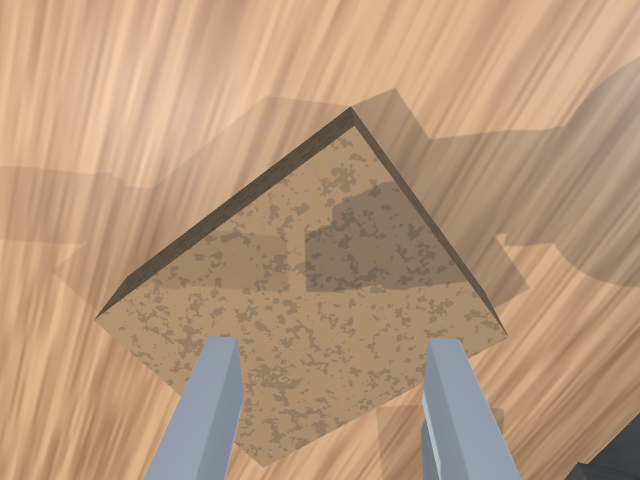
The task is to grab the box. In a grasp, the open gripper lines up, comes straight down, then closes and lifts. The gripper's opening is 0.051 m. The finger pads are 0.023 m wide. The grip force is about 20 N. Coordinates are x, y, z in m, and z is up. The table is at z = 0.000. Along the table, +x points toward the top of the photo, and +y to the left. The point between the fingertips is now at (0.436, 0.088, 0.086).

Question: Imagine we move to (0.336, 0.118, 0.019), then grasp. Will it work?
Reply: No

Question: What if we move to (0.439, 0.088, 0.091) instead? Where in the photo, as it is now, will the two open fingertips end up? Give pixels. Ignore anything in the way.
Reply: (236, 374) and (429, 376)

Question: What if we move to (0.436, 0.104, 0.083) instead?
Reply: (188, 359) and (366, 361)
